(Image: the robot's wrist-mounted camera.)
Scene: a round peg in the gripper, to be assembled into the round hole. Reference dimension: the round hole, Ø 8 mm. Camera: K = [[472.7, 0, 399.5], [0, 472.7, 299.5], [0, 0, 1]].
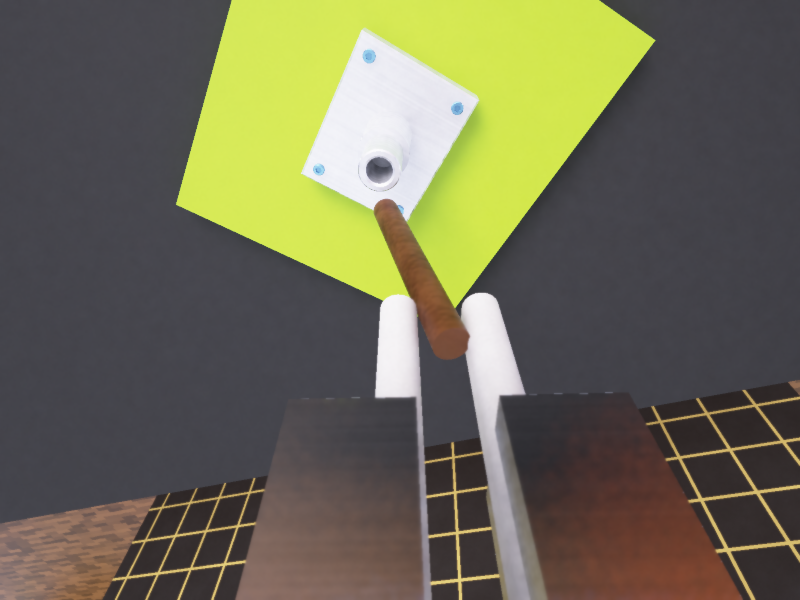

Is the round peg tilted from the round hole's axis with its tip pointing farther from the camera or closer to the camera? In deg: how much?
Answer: 4° farther
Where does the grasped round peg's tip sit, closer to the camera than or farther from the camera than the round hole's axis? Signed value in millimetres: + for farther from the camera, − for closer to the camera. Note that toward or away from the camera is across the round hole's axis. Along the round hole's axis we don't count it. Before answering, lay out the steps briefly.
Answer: Tip at [385, 210], round hole at [379, 171]
Gap along the axis ≈ 3.7 mm
Pushed straight in, it lands at [386, 205]
Its miss has a component of 31.5 px farther from the camera
Scale that way ≈ 3.19 px/mm
Offset = 31.5 / 3.19 = 9.9 mm
Answer: +9.9
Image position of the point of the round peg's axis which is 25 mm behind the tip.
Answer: [404, 248]
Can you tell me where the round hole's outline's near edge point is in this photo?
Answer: [381, 158]
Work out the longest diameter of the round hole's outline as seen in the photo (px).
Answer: 28
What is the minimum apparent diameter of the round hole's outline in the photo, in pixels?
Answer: 26
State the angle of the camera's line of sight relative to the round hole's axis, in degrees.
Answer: 20
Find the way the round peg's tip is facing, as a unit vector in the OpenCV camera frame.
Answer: [-0.21, -0.54, 0.82]
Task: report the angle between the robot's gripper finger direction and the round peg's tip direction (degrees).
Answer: 12
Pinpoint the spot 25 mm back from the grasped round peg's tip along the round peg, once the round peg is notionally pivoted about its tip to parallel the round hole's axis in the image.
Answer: [378, 250]
